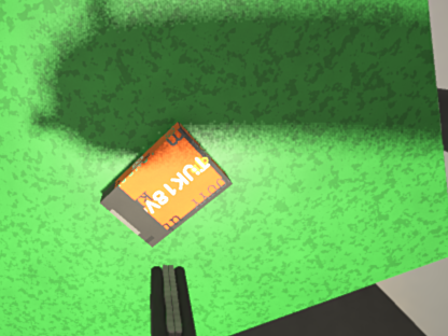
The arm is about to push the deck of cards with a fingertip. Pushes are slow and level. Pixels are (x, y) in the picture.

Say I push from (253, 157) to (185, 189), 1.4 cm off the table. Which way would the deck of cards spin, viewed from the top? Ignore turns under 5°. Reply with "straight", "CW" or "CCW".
CW
